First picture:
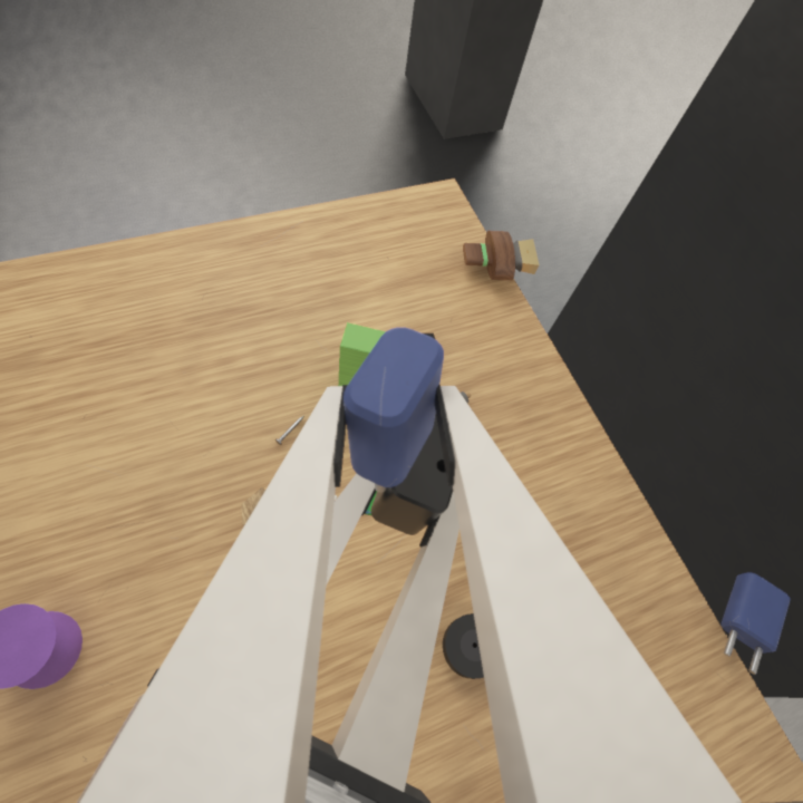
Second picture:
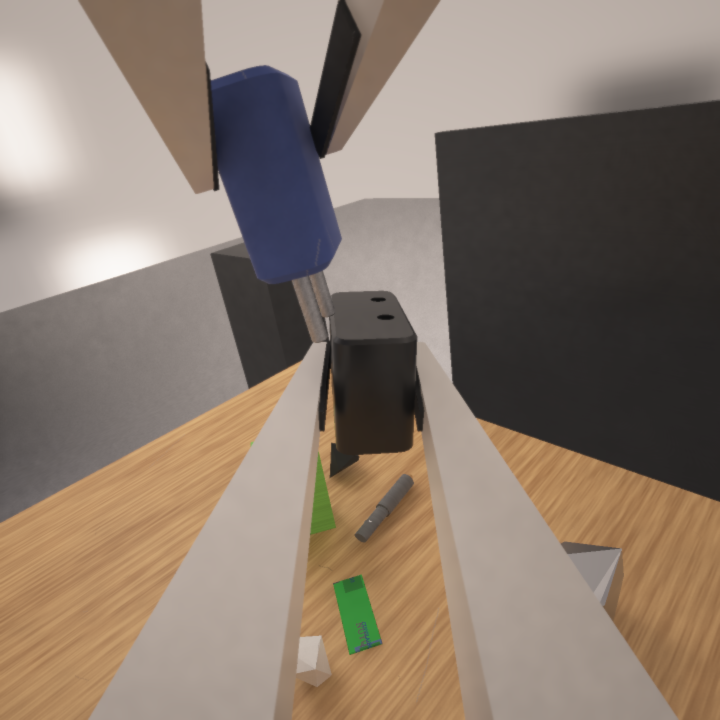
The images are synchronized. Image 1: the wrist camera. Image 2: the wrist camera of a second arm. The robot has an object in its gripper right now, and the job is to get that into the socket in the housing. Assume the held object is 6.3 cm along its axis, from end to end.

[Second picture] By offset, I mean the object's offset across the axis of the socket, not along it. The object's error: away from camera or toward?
Toward the camera.
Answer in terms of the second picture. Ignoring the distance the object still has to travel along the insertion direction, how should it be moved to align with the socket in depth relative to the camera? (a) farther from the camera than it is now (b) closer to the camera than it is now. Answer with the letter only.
a
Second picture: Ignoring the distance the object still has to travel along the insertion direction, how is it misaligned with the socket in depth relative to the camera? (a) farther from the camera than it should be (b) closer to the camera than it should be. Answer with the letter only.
b
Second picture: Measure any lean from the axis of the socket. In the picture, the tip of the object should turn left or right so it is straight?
left
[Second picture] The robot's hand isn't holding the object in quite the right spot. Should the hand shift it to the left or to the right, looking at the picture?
It should shift it to the right.
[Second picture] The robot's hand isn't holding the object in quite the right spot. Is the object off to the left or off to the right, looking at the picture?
It's off to the left.
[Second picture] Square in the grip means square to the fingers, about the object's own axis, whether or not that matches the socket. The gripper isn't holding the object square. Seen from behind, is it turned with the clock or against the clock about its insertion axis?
It's turned with the clock.
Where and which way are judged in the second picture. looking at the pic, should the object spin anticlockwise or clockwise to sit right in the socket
anticlockwise
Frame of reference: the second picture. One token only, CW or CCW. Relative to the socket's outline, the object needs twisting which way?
CCW
